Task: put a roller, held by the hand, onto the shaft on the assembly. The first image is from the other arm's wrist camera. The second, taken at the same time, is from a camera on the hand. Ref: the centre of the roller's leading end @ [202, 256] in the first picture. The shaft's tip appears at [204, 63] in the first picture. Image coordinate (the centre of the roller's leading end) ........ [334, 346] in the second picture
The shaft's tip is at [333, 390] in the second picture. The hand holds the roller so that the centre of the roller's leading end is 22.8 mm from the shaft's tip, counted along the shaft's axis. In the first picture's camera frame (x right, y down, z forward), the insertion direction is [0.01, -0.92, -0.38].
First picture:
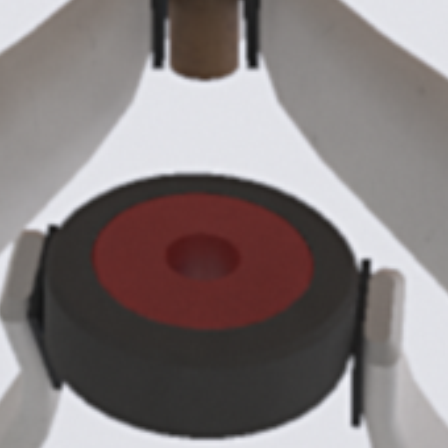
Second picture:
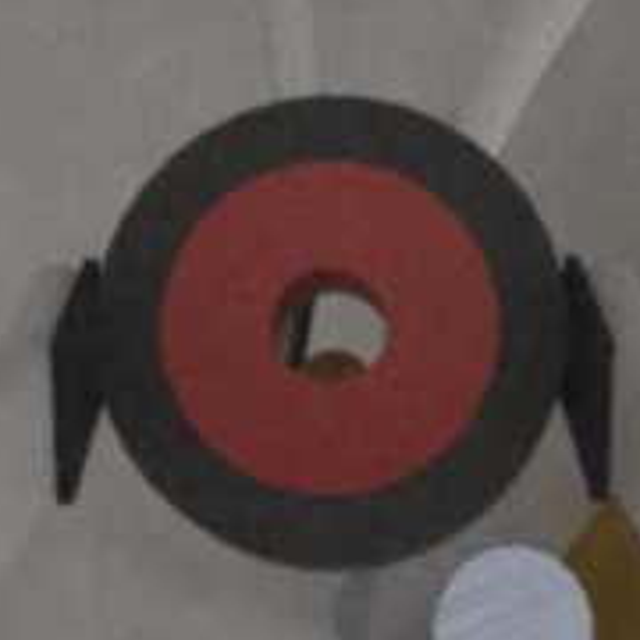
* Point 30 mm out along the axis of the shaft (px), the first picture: [201, 315]
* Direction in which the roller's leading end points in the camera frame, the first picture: [0.05, -0.92, -0.40]
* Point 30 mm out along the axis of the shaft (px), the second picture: [333, 324]
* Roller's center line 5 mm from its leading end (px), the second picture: [331, 335]
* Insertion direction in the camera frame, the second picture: [0.01, 0.20, 0.98]
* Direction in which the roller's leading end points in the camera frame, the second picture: [0.05, 0.19, 0.98]
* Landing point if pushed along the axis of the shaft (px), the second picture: [334, 394]
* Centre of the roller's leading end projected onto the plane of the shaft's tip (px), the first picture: [205, 62]
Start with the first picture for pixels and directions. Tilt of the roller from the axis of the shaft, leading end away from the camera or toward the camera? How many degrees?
Toward, 1°
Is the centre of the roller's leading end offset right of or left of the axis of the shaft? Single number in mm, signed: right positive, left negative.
0.1
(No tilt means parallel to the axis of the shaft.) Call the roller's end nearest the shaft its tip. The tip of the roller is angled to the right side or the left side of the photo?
It is angled to the right side.
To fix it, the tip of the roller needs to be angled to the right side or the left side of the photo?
It needs to be angled to the left side.
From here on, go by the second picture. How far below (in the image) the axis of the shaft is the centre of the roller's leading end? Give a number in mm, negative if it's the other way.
0.3
